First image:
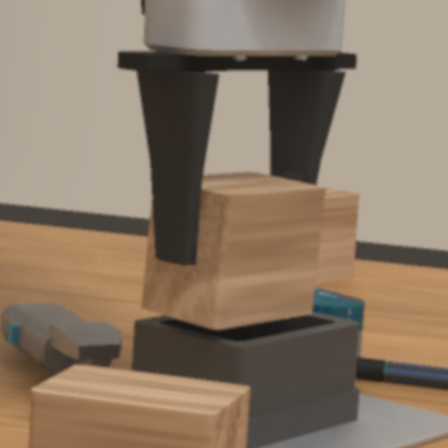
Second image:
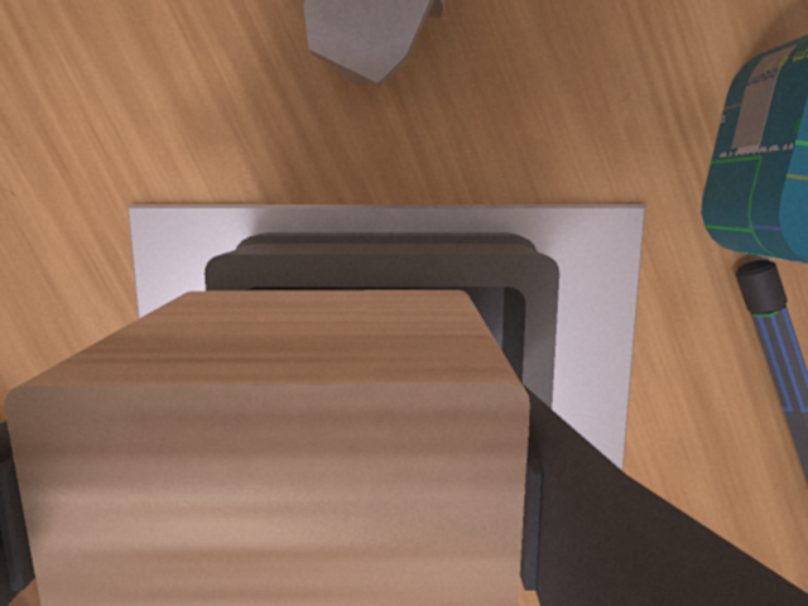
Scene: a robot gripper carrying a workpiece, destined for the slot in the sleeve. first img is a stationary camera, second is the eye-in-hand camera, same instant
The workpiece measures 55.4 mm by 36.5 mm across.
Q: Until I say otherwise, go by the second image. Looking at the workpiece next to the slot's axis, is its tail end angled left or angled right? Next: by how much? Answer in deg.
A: 1° right
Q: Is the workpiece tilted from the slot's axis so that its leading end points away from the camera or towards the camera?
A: Towards
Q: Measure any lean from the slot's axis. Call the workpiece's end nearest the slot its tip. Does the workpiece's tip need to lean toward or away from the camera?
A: It needs to lean away from the camera.
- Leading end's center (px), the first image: (227, 310)
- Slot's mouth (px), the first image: (249, 322)
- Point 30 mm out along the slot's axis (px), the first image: (254, 241)
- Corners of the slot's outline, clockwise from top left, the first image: (155, 322), (258, 303), (339, 322), (239, 342)
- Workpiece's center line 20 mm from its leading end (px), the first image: (233, 256)
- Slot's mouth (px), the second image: (382, 379)
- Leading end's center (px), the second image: (328, 381)
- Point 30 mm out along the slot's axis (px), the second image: (375, 445)
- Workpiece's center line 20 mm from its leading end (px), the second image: (312, 427)
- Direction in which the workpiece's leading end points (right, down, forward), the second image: [-0.01, -0.23, 0.97]
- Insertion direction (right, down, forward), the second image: [0.00, -0.19, 0.98]
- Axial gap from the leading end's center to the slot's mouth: 5 mm
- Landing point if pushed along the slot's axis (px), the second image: (331, 372)
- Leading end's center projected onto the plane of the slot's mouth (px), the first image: (227, 324)
